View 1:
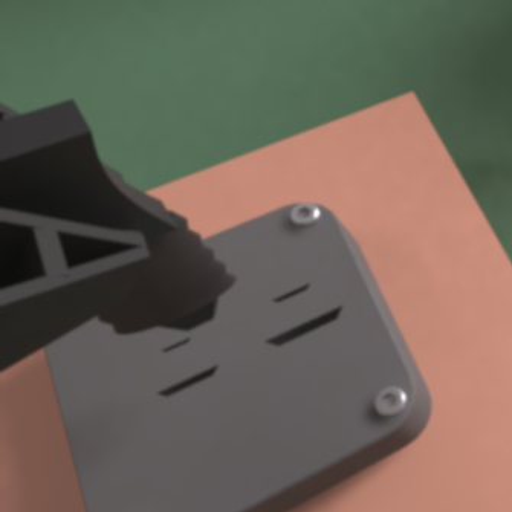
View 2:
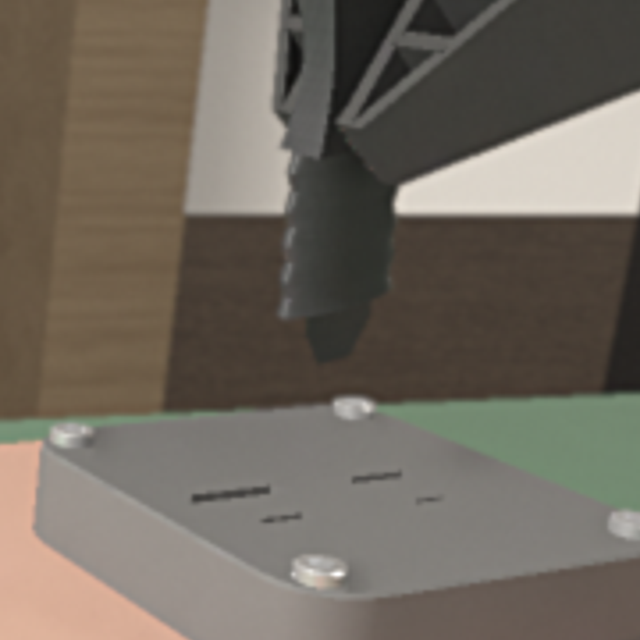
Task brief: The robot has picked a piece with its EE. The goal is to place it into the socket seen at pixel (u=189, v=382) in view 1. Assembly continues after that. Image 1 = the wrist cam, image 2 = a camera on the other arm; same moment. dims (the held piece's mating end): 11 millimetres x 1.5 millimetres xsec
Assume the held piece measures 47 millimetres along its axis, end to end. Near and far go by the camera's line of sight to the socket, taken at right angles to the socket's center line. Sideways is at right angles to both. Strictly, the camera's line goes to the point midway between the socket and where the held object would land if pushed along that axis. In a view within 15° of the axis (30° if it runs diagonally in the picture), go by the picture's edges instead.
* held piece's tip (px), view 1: (199, 323)
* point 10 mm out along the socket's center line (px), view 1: (154, 367)
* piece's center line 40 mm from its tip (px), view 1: (41, 177)
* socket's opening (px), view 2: (382, 476)
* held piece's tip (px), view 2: (331, 360)
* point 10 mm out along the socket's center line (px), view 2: (394, 400)
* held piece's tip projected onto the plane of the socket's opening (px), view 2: (312, 486)
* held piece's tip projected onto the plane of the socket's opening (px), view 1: (249, 352)

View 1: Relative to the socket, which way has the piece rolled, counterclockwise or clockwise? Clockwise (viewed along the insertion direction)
counterclockwise

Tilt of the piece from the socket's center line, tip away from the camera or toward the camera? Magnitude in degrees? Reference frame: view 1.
away, 2 degrees

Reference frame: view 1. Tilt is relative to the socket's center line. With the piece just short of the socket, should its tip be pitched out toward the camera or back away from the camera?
Out toward the camera

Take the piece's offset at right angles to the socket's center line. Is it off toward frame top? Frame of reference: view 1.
Yes

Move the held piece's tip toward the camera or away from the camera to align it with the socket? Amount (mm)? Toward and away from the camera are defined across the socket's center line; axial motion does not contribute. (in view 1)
away, 6.0 mm

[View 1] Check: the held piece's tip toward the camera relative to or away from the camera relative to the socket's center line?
toward

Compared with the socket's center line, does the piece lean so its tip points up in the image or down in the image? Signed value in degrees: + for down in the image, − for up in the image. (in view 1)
8

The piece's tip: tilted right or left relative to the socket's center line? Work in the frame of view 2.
right
